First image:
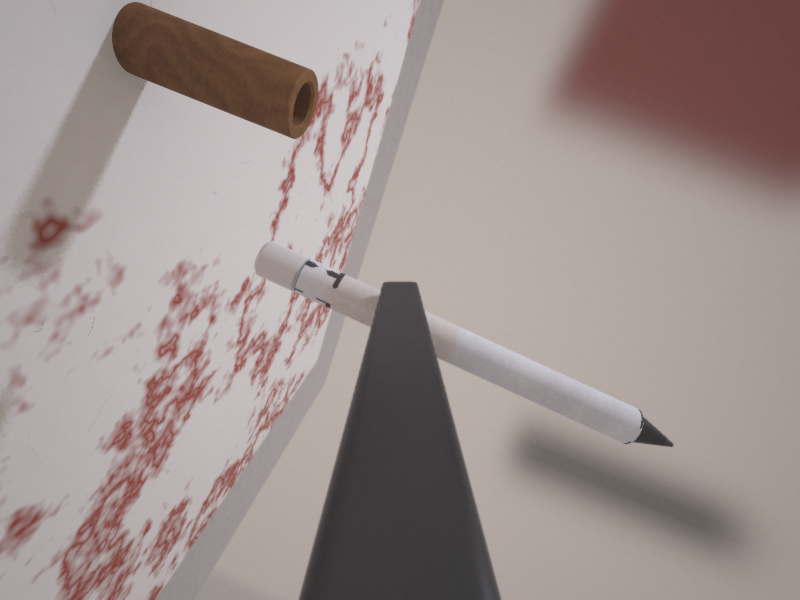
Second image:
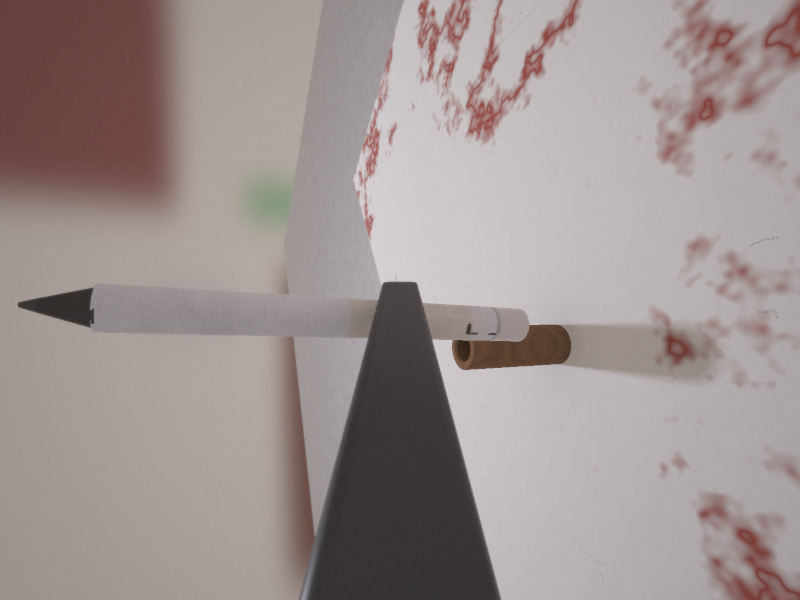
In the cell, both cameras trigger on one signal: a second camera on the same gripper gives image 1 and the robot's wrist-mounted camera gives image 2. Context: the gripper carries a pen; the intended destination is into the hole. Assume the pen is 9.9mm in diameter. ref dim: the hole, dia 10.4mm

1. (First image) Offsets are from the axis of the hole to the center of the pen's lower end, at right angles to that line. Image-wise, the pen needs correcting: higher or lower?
Higher
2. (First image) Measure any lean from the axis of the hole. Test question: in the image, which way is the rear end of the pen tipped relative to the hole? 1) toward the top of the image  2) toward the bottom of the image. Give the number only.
2
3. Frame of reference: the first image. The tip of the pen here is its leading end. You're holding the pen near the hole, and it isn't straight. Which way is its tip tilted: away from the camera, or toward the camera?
toward
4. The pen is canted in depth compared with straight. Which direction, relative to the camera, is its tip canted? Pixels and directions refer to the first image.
Toward the camera
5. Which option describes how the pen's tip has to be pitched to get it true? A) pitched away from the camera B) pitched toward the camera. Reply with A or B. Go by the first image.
A
